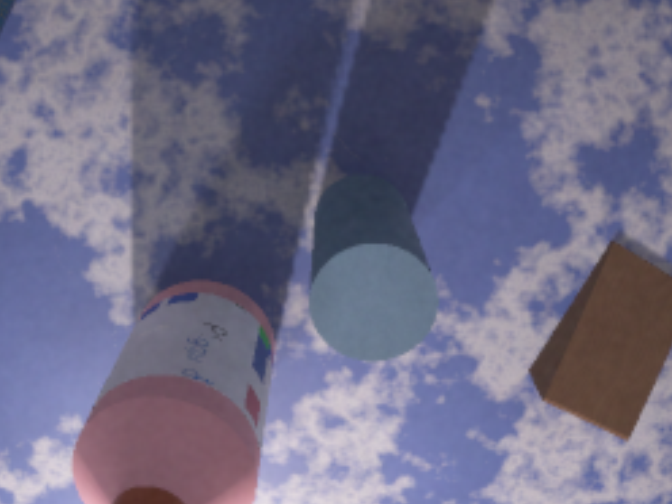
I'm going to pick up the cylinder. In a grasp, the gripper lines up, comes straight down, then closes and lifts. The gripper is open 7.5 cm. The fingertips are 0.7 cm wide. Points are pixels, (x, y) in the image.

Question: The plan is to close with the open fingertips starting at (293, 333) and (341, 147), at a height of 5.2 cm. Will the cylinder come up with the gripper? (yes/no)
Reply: no
